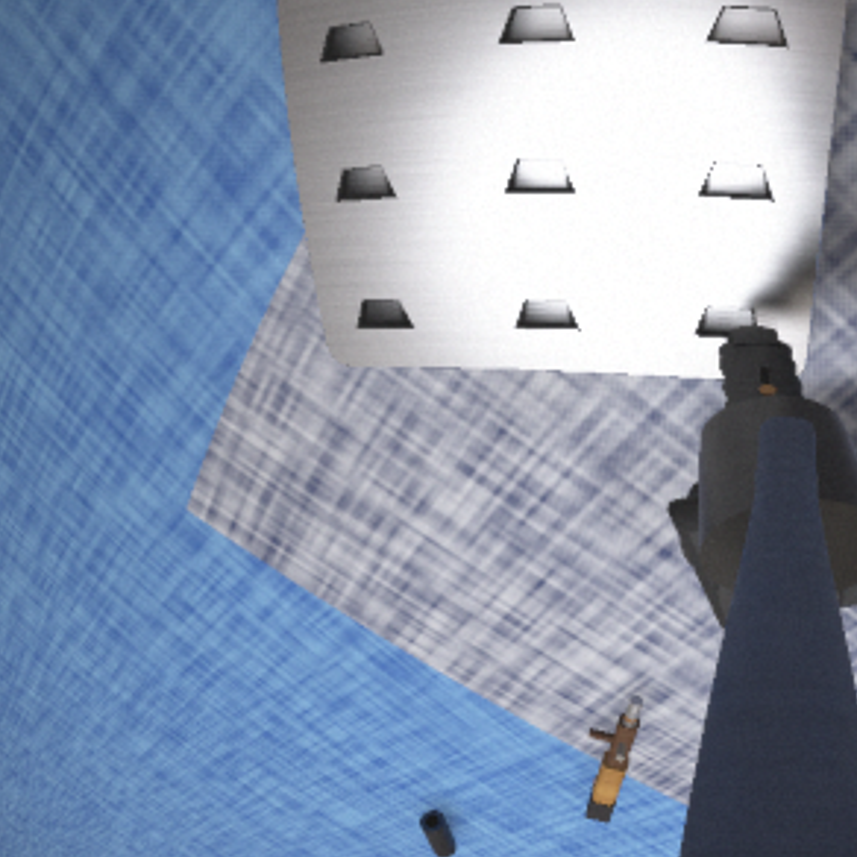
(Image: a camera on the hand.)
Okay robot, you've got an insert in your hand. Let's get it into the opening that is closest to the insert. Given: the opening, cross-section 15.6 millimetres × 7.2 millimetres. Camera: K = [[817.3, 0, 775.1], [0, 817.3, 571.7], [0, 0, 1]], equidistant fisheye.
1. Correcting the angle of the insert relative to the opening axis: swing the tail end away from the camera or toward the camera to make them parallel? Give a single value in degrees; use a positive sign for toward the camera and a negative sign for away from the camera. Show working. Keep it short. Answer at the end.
Leading end at [750, 331]
30 mm back along its center line: [766, 404]
If it were straight, that would be at [743, 396]
The difference has a component of 6.0 px away from the camera
At about 4.36 px/mm, that's 6.0 / 4.36 = 1.4 mm
Its tail end leans asin(1.4 / 30) = 3° that way, so its leading end points toward the camera
Answer: 3
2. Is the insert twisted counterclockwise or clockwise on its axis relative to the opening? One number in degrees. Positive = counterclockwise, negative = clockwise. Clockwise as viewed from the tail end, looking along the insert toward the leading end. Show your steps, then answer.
Across its leading end, its midline runs from [735, 332] to [766, 331]
Matched to the opening, that would run from [735, 331] to [766, 332]
So it's rolled about 0°
Answer: 0
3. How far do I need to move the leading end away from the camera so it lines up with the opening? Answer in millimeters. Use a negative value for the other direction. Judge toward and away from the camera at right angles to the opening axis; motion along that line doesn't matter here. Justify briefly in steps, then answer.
Leading end at [750, 331], opening at [728, 322]
Gap along the axis ≈ 7.5 mm
Pushed straight in, it lands at [752, 318]
Its miss has a component of 7.5 px toward the camera
Scale that way ≈ 3.8 px/mm
Offset = 7.5 / 3.8 = 2.0 mm
Answer: 2.0
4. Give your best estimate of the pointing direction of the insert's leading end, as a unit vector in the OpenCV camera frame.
[-0.13, -0.71, 0.69]
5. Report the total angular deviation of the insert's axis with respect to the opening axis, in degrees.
9 degrees
